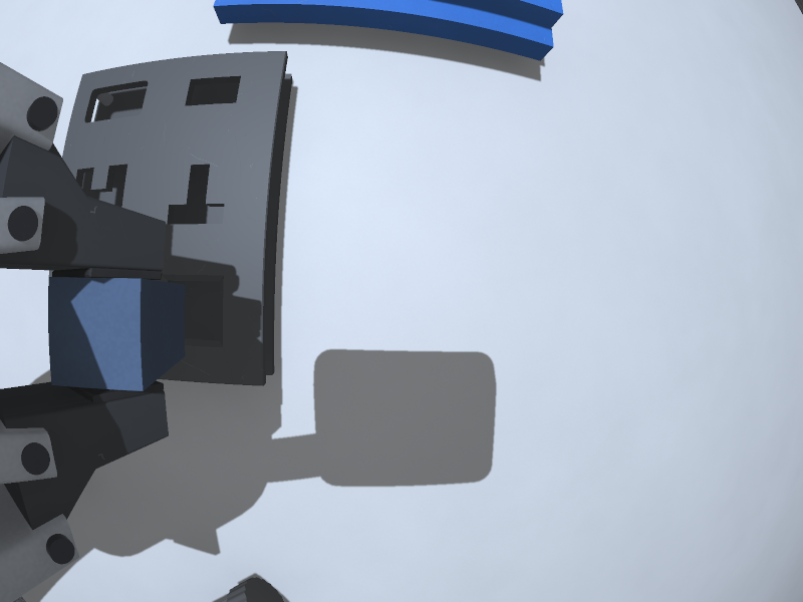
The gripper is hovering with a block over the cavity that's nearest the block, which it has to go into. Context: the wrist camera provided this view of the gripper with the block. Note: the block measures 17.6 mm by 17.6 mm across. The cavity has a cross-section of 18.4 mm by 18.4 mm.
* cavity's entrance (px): (190, 310)
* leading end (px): (151, 319)
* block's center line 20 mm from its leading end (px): (125, 325)
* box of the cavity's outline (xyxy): [164, 280, 218, 341]
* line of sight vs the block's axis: 16.4°
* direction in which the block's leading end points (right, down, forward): [-0.34, -0.01, 0.94]
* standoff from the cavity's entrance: 27.2 mm
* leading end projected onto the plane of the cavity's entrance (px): (190, 313)
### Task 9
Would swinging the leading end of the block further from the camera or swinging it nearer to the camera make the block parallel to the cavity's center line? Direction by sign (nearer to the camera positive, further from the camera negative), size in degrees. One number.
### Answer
11.3
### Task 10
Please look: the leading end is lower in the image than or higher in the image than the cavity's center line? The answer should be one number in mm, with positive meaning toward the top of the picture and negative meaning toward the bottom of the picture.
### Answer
-1.0
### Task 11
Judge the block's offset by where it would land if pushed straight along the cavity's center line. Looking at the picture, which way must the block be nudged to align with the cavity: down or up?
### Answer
Up
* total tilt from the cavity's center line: 11.3°
